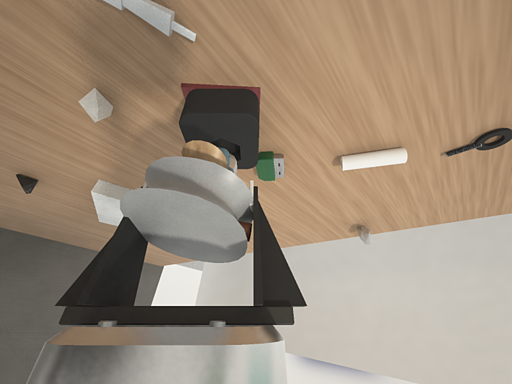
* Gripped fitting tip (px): (220, 161)
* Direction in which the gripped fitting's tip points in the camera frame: [0.17, -0.70, 0.69]
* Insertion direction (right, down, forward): [0.00, -0.84, 0.55]
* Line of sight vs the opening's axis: 46.8°
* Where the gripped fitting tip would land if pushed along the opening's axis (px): (222, 140)
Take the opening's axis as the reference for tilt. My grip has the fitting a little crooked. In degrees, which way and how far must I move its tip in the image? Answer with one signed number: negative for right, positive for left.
11.9°
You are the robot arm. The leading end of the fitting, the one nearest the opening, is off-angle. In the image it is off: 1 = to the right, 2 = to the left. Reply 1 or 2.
1
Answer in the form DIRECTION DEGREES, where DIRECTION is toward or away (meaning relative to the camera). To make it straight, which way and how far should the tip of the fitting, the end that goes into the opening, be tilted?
toward 8.8
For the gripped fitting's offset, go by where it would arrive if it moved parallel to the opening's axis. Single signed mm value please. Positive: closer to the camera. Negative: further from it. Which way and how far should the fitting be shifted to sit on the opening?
-13
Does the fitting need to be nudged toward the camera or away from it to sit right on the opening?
Away from it
